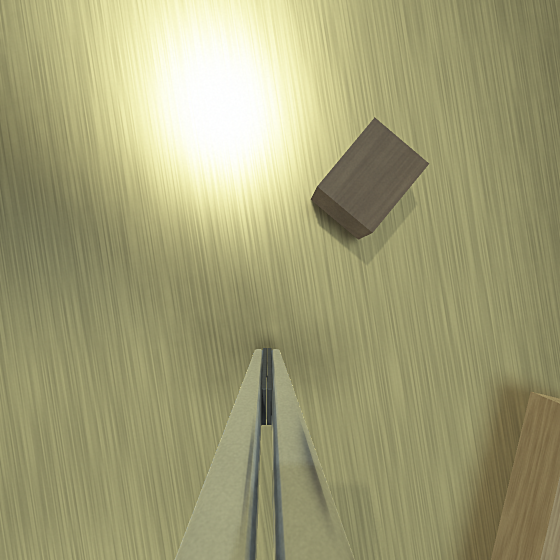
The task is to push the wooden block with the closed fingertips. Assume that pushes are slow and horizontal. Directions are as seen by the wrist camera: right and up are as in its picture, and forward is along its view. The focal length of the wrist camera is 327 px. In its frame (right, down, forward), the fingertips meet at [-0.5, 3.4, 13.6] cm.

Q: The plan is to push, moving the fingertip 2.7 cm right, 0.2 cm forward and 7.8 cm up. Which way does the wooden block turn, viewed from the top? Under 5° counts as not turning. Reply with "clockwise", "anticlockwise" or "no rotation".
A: clockwise

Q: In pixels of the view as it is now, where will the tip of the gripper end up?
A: [330, 175]

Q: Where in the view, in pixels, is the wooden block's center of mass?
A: [366, 182]

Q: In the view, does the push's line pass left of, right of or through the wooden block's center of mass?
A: Left of it
